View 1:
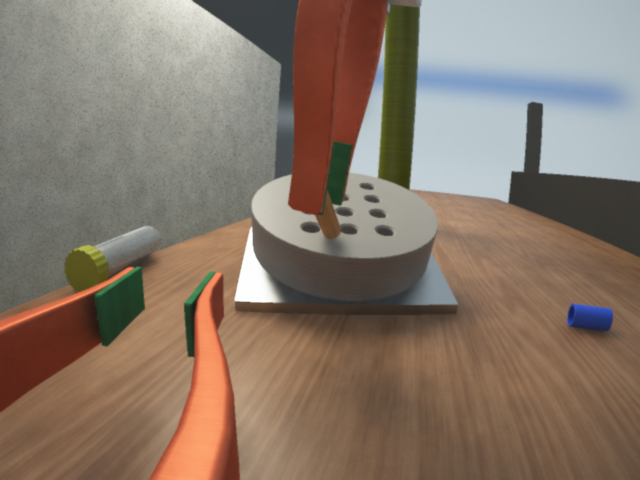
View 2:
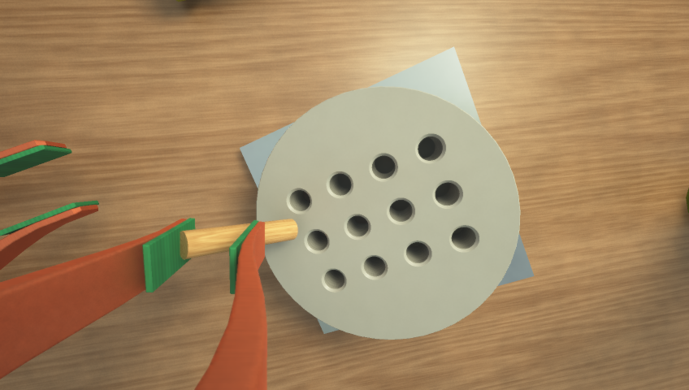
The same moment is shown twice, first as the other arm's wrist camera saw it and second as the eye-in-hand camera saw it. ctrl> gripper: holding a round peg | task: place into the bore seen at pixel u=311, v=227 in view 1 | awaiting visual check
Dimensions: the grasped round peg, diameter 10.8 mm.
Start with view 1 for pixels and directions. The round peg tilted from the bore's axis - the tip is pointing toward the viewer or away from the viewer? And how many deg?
away, 30°
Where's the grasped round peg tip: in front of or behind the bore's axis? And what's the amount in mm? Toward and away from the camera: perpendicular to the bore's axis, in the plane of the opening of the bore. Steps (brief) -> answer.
View 1: tip at (331, 230), bore at (311, 227)
View 2: tip at (291, 229), bore at (299, 201)
Let g be the gap along the axis, d the offset away from view 1's camera, and s the offset to the right in view 1
s ≈ 12.4 mm
In view 1 it looks -1.3 mm out along the axis: 0.87 g + 0.49 d - 0.02 s = -1.3
In view 2 it looks 11.2 mm out along the axis: 0.38 g - 0.89 d + 0.26 s = 11.2
Solving: g = 3.1 mm, d = -7.6 mm
=> in front, 7.6 mm
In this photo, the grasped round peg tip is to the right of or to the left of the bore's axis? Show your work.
Tip at (331, 230), bore at (311, 227)
Gap along the axis ≈ 3.1 mm
Pushed straight in, it lands at (331, 235)
Its miss has a component of 20.9 px to the right
Scale that way ≈ 1.68 px/mm
Offset = 20.9 / 1.68 = 12.4 mm
=> right
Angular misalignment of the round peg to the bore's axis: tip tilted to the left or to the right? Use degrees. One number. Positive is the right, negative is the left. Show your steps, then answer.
Tip at (331, 230)
20 mm back along its center line: (324, 212)
If it were straight, that would be at (335, 199)
The difference has a component of 9.9 px to the left
At about 1.84 px/mm, that's 9.9 / 1.84 = 5.4 mm
Its back end leans asin(5.4 / 20) = 16° that way, so its tip points to the right
=> 16
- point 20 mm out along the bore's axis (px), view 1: (313, 197)
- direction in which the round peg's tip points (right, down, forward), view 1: [0.23, 0.48, 0.85]
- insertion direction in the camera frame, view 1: [-0.08, 0.85, 0.52]
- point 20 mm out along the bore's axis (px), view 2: (284, 210)
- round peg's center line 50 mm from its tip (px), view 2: (185, 244)
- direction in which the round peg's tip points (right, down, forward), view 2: [0.67, -0.03, 0.74]
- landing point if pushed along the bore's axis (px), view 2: (293, 227)
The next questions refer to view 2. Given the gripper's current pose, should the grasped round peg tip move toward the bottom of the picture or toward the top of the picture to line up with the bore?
up
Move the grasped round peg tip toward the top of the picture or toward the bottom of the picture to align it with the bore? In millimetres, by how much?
up, 14.2 mm
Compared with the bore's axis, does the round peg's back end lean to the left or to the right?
left
